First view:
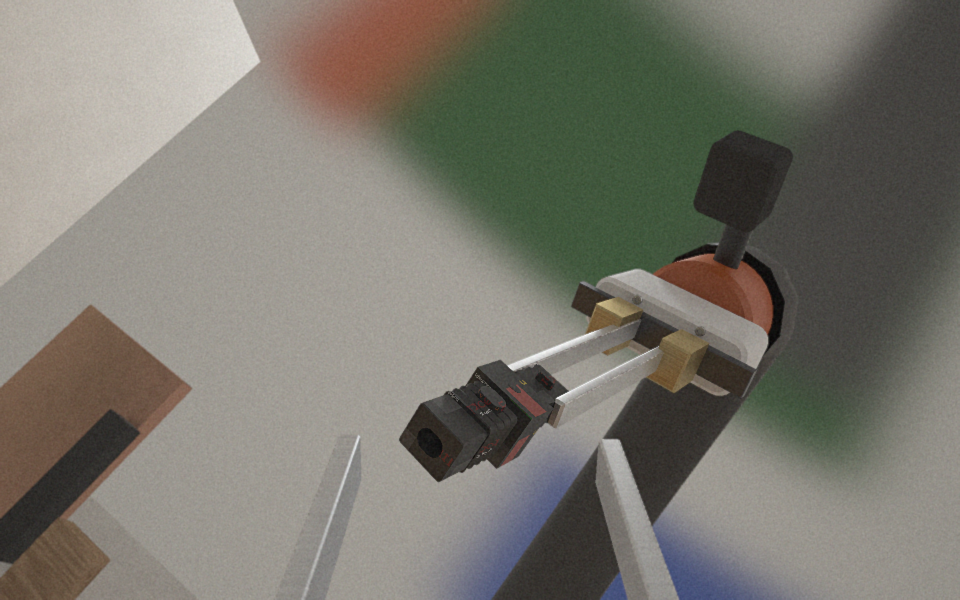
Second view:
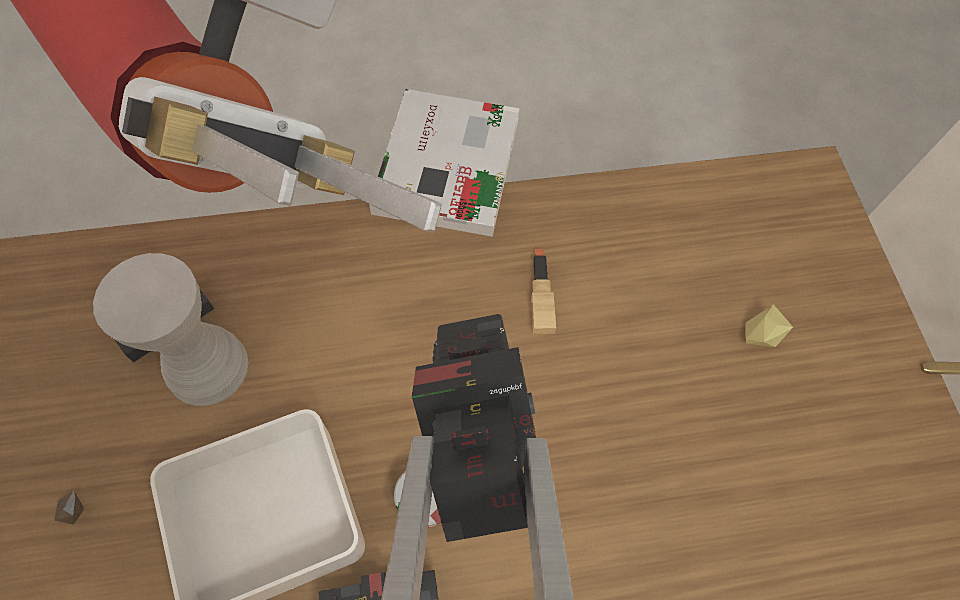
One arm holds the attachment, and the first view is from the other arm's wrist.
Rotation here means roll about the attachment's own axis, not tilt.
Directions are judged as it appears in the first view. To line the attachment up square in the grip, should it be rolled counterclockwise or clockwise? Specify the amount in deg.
counterclockwise, 12°
